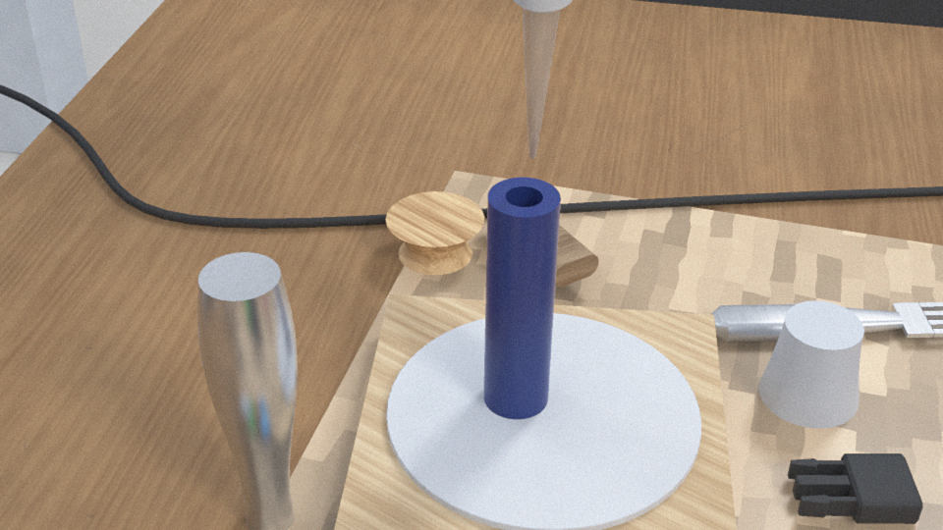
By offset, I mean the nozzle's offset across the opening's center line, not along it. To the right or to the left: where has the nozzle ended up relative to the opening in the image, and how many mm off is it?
To the right, 1.9 mm
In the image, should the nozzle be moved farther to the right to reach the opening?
No
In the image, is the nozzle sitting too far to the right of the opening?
Yes
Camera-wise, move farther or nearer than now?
Nearer
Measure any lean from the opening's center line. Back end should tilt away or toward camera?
away
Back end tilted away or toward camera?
toward
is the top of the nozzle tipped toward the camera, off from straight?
yes
